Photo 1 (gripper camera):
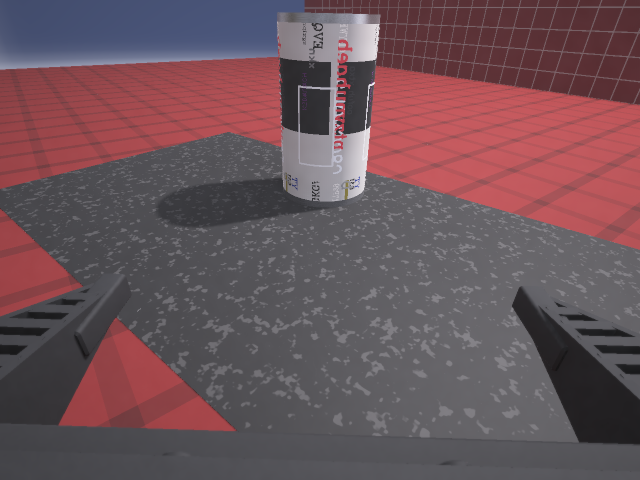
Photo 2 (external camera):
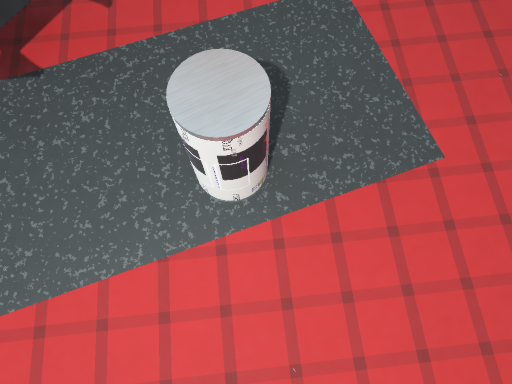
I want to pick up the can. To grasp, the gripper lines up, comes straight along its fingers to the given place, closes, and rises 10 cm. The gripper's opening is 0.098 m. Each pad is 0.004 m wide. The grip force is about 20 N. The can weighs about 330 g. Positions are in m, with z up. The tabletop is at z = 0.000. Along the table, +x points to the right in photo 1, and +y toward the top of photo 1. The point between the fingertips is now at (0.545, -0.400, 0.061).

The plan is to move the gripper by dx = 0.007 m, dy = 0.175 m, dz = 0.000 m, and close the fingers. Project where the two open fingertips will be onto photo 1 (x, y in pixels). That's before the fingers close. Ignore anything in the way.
(256, 118) and (404, 122)

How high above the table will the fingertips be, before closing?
0.061 m

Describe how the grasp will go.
A finger catches its edge, and pushes it aside.

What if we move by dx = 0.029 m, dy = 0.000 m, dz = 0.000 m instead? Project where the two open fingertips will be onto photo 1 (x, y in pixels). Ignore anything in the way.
(243, 286) and (627, 297)

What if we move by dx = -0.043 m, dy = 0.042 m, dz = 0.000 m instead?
(61, 207) and (339, 215)

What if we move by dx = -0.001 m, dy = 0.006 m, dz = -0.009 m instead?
(144, 296) and (491, 306)

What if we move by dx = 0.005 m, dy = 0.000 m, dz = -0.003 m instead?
(153, 292) and (532, 303)

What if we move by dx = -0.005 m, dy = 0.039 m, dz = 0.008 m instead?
(159, 192) and (452, 201)

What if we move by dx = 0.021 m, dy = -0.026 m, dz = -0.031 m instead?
(200, 453) and (611, 467)
